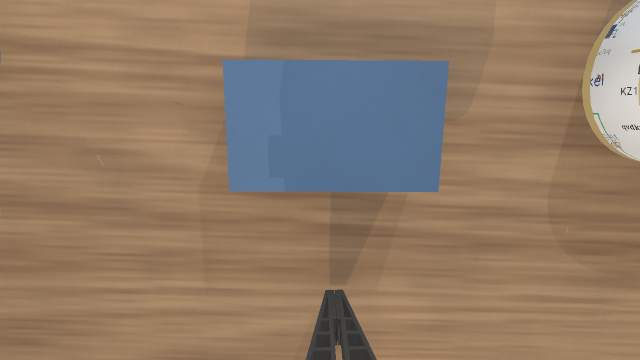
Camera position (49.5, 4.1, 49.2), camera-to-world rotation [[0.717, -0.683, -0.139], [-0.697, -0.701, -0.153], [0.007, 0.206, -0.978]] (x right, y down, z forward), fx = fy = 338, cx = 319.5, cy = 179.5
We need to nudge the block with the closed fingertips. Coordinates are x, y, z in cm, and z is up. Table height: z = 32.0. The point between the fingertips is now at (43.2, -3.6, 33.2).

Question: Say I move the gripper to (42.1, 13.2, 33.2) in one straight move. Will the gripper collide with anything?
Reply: No.

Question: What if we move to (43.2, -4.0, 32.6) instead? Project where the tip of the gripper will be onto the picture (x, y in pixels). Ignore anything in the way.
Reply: (338, 299)

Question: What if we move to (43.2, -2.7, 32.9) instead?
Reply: (321, 288)
